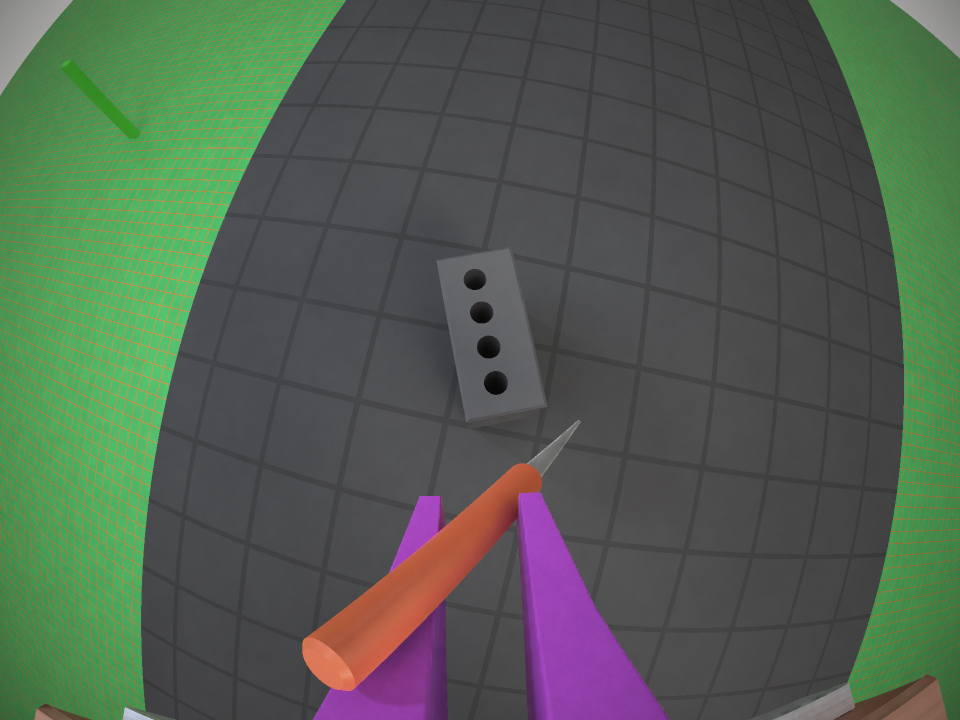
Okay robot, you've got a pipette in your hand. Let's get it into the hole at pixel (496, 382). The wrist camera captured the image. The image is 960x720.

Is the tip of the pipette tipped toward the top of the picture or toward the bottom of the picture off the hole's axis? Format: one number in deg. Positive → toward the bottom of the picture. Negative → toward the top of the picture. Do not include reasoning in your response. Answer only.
-18

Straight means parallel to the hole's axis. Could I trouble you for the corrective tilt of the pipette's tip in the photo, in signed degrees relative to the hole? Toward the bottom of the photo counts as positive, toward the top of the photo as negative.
+18°
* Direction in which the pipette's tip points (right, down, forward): [0.45, -0.13, 0.88]
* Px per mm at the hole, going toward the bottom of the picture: 2.7
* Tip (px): (578, 421)
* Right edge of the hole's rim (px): (508, 382)
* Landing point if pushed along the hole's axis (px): (571, 423)

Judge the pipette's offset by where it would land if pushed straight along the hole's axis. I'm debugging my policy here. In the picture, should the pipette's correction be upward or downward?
Upward

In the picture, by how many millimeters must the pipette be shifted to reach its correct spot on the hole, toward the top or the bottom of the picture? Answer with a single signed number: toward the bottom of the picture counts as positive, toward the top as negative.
-15.0 mm

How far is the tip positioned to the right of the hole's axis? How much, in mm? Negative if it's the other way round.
27.4

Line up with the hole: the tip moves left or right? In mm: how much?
27.4 mm left

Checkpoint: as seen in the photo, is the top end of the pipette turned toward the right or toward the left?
left
